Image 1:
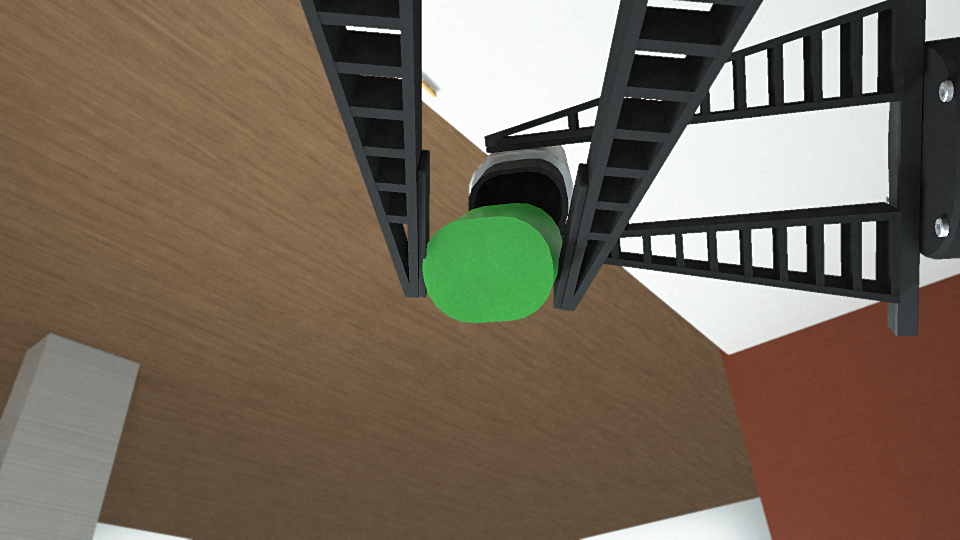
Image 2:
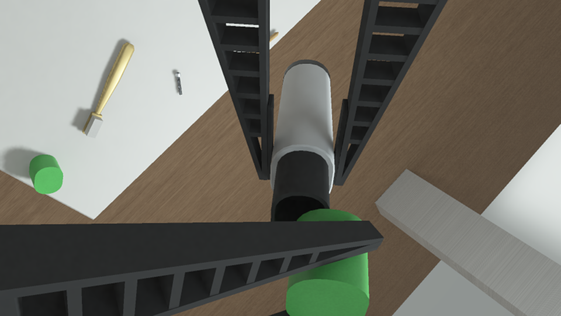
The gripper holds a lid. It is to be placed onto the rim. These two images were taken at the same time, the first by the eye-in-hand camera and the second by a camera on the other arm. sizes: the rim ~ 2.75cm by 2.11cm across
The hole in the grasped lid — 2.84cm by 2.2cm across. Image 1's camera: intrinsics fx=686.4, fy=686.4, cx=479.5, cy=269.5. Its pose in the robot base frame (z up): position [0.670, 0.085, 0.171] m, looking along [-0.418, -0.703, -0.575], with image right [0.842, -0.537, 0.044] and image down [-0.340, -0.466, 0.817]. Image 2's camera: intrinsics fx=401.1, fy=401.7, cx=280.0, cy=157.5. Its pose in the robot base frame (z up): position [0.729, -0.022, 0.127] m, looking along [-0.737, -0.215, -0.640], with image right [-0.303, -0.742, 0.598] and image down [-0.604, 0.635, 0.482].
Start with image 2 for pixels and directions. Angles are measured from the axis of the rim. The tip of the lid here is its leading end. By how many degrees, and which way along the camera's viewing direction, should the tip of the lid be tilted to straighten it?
6° away from the camera
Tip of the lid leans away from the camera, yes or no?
No
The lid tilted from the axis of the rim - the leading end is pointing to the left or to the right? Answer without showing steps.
Right
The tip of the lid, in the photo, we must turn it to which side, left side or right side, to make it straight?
left
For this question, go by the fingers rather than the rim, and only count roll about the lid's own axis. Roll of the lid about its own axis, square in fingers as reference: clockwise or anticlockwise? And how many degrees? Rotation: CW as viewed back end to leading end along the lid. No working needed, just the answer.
Anticlockwise, 12 deg
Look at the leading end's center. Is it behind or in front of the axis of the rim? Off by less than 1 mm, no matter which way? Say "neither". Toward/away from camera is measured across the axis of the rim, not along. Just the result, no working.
Behind
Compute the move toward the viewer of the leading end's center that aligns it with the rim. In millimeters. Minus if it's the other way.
6
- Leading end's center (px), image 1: x=505, y=250
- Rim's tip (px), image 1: x=518, y=206
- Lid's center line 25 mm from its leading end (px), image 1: x=488, y=269
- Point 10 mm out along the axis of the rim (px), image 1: x=516, y=213
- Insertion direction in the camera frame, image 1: [0.09, -0.25, 0.96]
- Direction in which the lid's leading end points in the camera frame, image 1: [0.20, -0.21, 0.96]
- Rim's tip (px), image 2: x=299, y=220
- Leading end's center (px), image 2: x=329, y=236
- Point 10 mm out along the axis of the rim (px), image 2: x=298, y=241
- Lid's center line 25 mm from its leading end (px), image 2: x=326, y=301
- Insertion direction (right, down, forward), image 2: [0.07, -0.61, 0.79]
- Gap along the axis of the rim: 2 mm
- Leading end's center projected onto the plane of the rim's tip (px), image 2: x=329, y=231
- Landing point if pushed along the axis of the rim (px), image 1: x=505, y=248
